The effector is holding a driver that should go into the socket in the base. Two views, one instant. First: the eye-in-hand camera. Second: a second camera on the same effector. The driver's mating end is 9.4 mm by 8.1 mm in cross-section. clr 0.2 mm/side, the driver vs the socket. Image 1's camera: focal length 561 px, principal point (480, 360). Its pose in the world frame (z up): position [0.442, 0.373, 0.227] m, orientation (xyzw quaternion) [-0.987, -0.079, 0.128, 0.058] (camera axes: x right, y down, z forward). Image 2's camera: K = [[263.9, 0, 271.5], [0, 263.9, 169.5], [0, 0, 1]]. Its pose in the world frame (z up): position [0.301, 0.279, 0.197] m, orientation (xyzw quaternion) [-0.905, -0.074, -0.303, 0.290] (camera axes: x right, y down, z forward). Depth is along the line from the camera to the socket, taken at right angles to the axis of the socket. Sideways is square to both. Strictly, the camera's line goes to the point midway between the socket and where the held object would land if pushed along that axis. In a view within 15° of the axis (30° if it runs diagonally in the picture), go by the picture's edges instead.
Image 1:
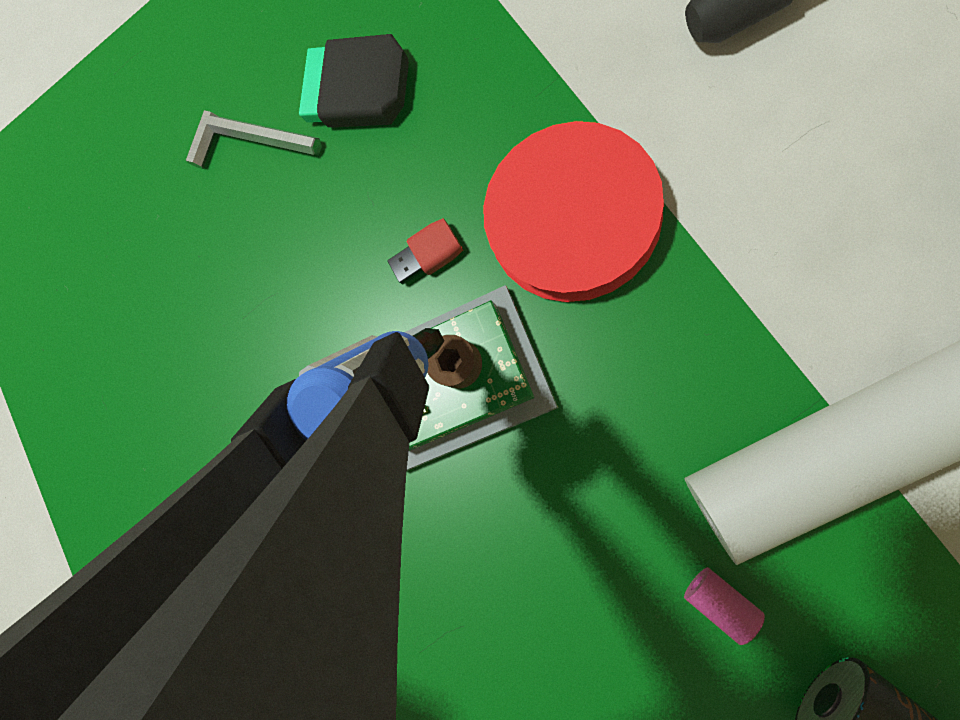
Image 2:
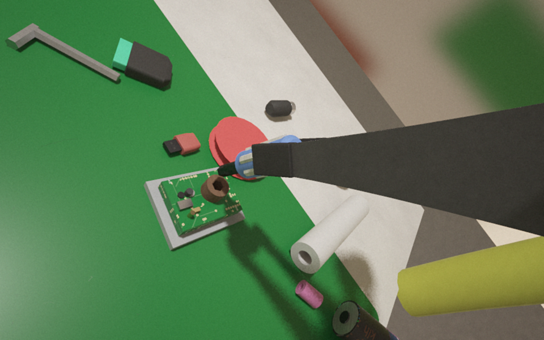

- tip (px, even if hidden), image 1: (432, 339)
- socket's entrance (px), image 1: (448, 359)
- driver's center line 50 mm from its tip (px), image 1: (378, 375)
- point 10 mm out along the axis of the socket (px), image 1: (440, 356)
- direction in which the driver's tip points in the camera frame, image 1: [0.21, -0.23, 0.95]
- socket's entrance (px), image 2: (218, 185)
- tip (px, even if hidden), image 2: (221, 171)
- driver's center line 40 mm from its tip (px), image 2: (251, 163)
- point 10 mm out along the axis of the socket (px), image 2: (224, 179)
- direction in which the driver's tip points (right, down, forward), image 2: [-0.63, 0.14, 0.77]
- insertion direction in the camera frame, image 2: [-0.59, 0.48, 0.65]
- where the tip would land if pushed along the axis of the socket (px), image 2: (214, 178)
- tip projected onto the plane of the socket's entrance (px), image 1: (442, 344)

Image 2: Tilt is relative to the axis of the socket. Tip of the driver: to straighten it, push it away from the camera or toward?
Toward

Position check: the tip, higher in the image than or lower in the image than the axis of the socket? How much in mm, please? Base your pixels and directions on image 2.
higher, 5.8 mm

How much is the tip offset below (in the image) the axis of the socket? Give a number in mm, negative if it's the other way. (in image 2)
-5.8

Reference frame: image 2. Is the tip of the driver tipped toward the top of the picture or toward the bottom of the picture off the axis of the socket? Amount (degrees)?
up, 15°

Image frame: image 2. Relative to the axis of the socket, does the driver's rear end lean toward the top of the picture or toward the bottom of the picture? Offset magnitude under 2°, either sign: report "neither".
down

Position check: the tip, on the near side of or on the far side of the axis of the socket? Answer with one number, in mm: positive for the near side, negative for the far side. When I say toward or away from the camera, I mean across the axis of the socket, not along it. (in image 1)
-4.8

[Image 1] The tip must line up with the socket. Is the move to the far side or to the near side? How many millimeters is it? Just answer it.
near side, 4.8 mm

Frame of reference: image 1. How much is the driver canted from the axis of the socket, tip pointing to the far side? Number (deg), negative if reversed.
11

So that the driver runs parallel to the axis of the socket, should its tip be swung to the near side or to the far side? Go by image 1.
near side
